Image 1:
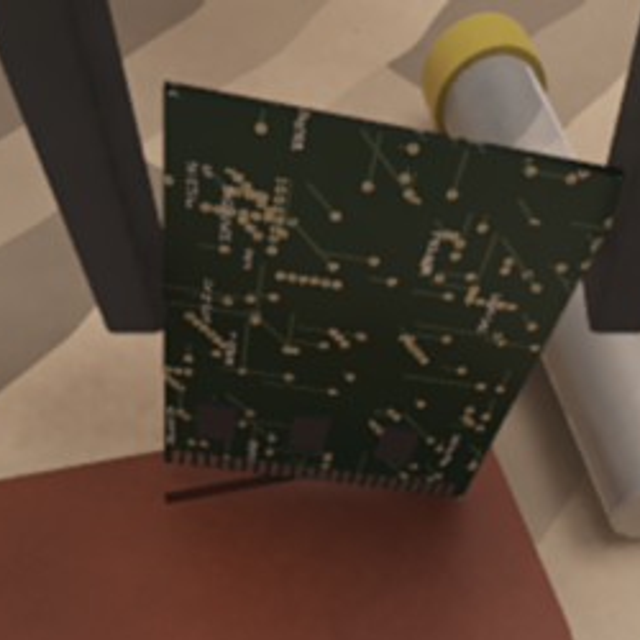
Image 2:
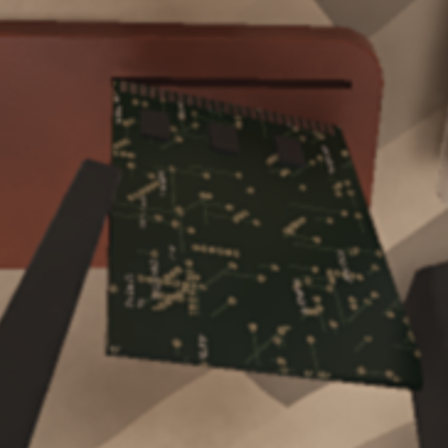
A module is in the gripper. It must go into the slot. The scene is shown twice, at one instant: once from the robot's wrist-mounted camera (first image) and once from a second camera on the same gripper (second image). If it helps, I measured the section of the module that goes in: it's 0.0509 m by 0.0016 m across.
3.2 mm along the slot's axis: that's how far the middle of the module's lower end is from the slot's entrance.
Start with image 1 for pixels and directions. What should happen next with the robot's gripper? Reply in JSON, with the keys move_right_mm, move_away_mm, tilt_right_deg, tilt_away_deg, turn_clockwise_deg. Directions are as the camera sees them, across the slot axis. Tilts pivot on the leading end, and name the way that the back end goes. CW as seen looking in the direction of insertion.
{"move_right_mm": -0.7, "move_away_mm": 3.7, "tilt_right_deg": -7, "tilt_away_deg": 2, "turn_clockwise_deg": -17}
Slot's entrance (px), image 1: [313, 470]
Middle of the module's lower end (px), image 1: [317, 477]
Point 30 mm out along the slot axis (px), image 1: [318, 347]
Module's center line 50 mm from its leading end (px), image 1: [377, 252]
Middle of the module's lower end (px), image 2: [230, 106]
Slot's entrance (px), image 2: [232, 83]
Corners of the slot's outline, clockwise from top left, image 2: [111, 76], [352, 79], [351, 89], [111, 86]
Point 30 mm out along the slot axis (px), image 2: [233, 164]
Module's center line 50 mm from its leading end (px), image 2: [261, 285]
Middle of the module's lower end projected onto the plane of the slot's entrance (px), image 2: [230, 98]
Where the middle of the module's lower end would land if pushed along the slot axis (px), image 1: [316, 488]

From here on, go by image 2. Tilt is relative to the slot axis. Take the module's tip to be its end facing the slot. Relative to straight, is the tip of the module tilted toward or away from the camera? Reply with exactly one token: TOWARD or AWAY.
TOWARD

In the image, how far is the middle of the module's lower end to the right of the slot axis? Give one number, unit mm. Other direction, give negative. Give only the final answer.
-0.5

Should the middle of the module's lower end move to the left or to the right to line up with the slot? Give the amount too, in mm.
Right, 0.5 mm
